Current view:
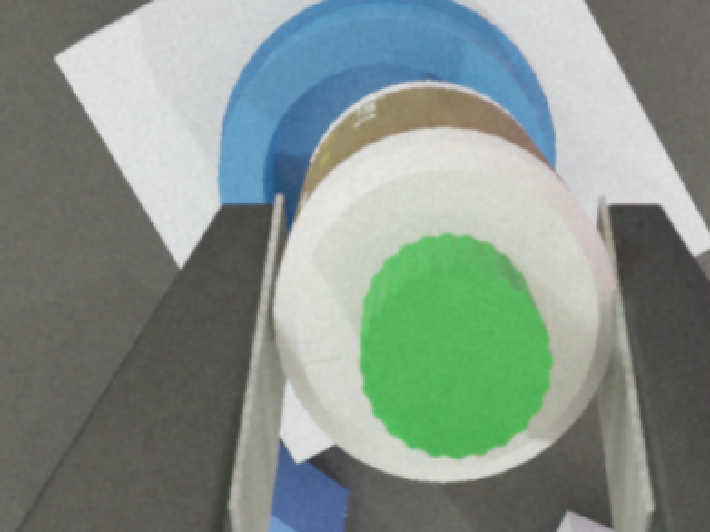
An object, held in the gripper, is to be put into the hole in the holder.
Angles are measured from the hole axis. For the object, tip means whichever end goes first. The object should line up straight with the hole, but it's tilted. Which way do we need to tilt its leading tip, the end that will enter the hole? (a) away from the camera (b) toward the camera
b
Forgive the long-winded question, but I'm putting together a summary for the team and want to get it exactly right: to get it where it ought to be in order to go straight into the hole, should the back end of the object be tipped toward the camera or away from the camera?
Away
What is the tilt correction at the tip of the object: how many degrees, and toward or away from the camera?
6° toward the camera
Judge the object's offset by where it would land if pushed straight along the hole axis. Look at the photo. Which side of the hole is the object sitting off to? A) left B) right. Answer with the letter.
B
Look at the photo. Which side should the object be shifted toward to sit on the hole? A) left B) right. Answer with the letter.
A
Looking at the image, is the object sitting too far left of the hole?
No
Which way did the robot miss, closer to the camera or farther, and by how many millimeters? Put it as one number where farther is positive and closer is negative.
-1.7 mm
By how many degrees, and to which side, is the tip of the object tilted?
2° to the left
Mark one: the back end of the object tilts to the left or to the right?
right
